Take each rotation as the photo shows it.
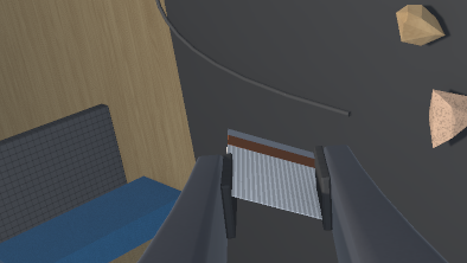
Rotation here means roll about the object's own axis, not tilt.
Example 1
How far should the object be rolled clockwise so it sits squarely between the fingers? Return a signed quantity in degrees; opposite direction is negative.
-23
